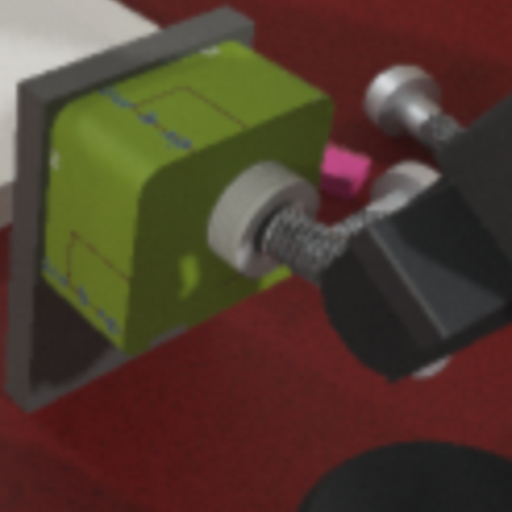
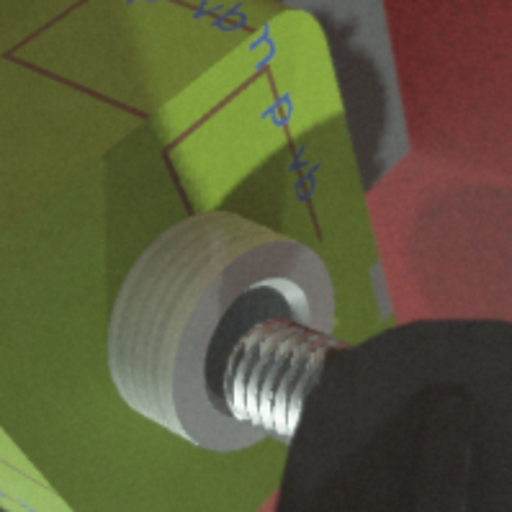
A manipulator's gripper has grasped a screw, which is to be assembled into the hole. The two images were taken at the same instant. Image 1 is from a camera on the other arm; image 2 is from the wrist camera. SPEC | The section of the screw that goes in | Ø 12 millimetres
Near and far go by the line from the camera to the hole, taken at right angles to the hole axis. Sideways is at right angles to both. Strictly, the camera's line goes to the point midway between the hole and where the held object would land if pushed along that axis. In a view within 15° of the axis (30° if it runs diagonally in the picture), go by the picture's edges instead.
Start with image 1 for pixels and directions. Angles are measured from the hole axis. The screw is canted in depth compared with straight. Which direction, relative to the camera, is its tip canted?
Toward the camera
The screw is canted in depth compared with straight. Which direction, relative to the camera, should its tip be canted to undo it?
Away from the camera
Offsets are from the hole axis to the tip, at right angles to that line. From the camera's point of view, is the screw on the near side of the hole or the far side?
The near side.
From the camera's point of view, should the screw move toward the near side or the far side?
Toward the far side.
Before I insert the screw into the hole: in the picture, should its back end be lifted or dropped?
Dropped
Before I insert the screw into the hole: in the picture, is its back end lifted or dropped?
Lifted
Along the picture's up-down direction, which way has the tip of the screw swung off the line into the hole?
Downward
